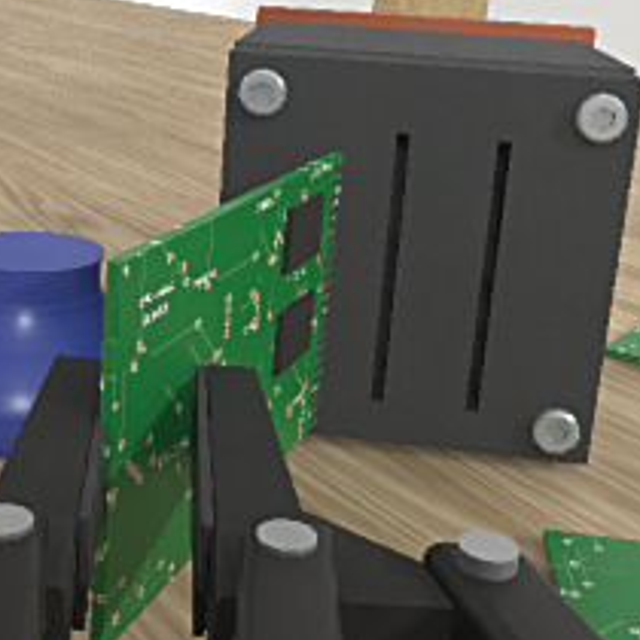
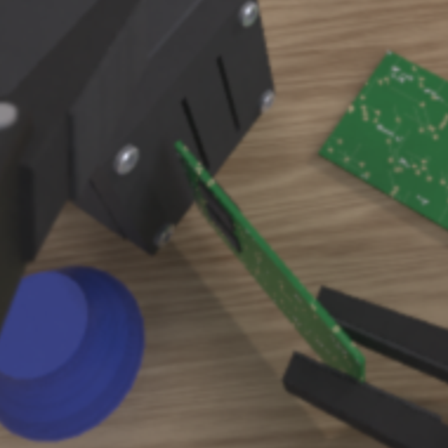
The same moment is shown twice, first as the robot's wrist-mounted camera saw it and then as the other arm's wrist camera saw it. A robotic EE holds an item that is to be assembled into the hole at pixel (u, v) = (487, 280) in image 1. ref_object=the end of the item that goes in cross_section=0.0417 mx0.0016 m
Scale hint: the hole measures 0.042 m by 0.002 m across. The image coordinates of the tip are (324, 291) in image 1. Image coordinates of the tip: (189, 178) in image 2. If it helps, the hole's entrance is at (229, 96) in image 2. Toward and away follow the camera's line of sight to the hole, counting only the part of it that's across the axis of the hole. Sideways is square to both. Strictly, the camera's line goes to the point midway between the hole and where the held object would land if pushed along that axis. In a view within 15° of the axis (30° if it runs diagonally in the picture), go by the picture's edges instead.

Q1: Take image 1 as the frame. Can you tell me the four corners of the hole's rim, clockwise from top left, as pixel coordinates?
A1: (498, 140), (512, 141), (477, 412), (464, 411)

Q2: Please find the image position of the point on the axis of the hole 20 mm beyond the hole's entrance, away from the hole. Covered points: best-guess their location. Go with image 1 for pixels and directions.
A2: (499, 323)

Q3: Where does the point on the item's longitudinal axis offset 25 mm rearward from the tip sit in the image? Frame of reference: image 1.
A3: (262, 340)

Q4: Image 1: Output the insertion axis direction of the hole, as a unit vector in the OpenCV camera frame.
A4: [0.16, -0.25, 0.95]

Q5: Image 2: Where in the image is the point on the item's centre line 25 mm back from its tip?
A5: (248, 247)

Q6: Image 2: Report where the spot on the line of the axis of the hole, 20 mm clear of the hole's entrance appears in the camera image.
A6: (288, 130)

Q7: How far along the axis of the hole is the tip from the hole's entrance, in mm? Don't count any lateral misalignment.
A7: 4.6 mm

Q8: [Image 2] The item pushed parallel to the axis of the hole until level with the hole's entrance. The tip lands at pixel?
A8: (176, 169)

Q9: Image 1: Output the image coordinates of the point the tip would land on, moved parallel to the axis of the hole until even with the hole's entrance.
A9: (326, 282)

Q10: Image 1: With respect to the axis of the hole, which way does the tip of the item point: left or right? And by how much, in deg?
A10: 15 deg right

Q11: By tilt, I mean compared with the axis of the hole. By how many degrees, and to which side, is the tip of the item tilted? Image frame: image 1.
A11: 15° to the right

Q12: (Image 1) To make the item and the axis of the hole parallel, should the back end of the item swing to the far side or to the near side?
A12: far side

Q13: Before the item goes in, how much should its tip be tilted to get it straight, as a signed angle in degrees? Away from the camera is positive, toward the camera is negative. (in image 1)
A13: -2°

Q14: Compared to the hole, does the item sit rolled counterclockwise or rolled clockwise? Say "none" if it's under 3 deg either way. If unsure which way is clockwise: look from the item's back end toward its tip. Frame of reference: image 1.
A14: none

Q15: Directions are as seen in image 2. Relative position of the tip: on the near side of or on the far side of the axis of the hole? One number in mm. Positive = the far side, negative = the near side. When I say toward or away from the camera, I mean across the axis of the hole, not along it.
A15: -4.5
